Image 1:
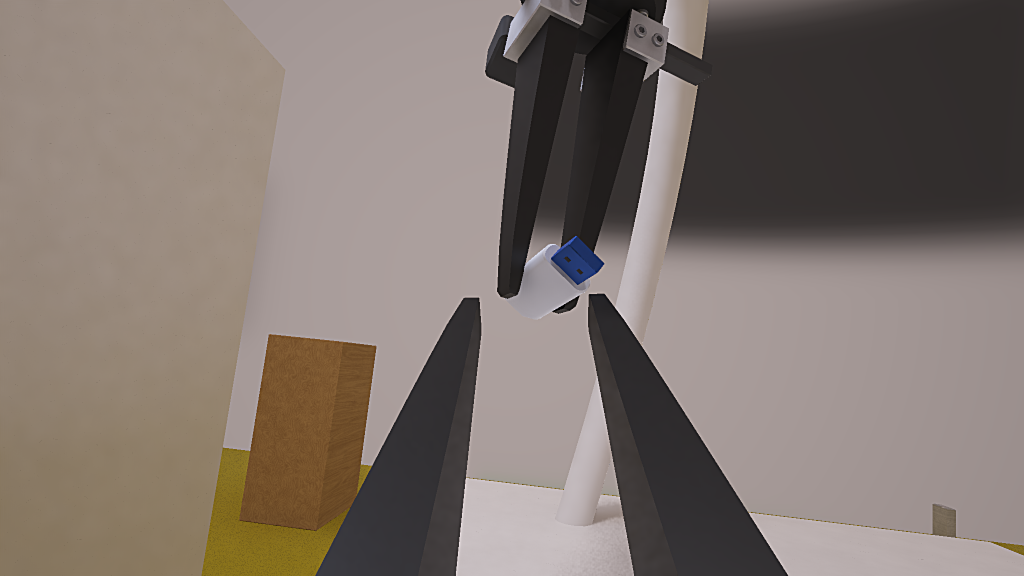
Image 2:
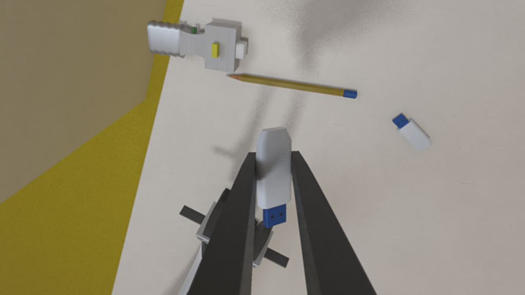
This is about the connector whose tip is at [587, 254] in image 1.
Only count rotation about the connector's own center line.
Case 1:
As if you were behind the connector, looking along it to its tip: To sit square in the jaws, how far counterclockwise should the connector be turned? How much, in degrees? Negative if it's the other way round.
-30

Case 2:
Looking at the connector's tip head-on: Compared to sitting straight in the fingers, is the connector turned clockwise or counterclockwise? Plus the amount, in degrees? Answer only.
clockwise, 30 degrees

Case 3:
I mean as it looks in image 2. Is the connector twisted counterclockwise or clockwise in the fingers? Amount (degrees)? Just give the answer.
counterclockwise, 30 degrees

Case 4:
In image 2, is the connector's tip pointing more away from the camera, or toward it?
away
